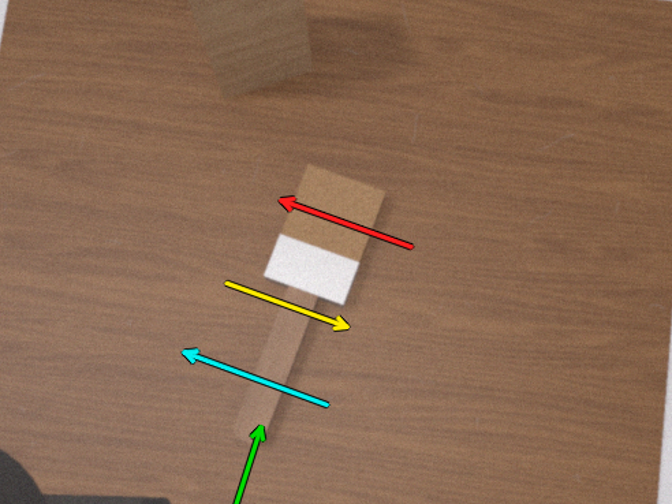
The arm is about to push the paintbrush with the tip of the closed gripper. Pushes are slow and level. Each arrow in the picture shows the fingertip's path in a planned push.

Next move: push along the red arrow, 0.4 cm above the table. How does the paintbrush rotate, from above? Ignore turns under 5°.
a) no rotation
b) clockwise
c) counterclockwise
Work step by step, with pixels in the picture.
The push goes from [411, 246] to [281, 200].
In the picture, it goes mostly left.
The center of mass is at [307, 283].
The push's line passes above the center of mass.
Pushing left, above the center of mass, turns it counterclockwise.
Answer: c
